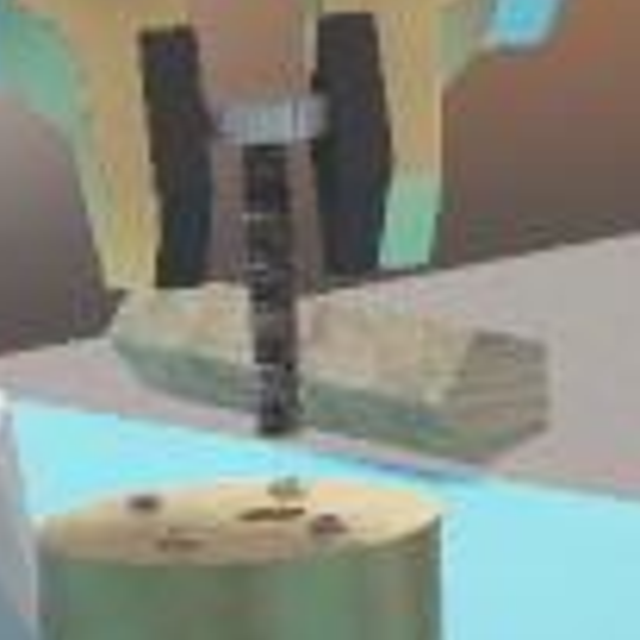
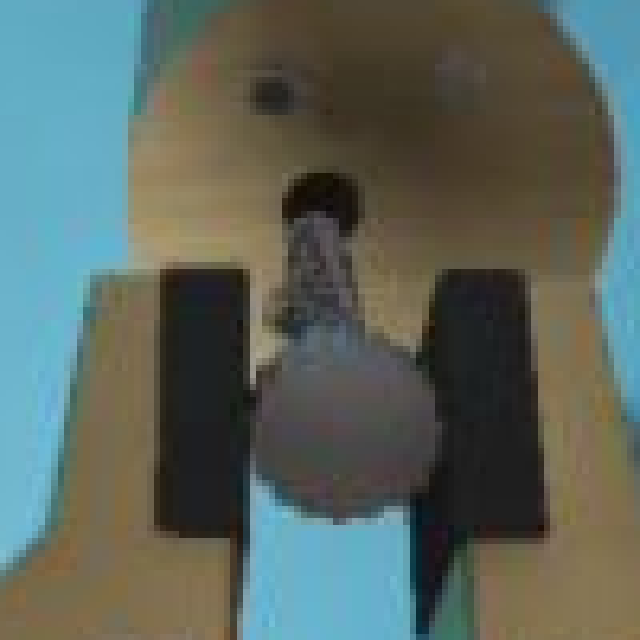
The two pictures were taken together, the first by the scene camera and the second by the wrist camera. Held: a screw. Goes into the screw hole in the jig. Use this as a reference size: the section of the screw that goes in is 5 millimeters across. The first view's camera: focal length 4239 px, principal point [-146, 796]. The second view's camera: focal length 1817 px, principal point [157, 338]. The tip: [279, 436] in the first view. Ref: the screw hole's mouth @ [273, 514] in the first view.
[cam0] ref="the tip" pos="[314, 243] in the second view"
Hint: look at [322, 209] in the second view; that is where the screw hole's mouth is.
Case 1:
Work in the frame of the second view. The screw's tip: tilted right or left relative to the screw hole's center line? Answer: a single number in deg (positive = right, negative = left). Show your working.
Tip at [314, 243]
30 mm back along its center line: [342, 422]
If it were straight, that would be at [344, 422]
The difference has a component of 2.0 px left
At about 16.44 px/mm, that's 2.0 / 16.44 = 0.1 mm
Its tail end leans asin(0.1 / 30) = 0° that way
Answer: 0
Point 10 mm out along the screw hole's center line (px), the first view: [267, 411]
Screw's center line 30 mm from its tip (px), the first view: [264, 121]
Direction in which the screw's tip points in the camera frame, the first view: [0.08, 0.96, 0.26]
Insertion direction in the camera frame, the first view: [0.08, 0.96, 0.26]
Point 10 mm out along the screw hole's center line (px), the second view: [330, 255]
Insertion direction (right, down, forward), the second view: [0.02, -0.41, 0.91]
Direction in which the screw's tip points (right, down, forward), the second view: [0.02, -0.41, 0.91]
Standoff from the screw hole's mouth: 7.5 mm
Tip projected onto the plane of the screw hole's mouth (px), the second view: [308, 209]
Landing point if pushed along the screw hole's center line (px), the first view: [284, 513]
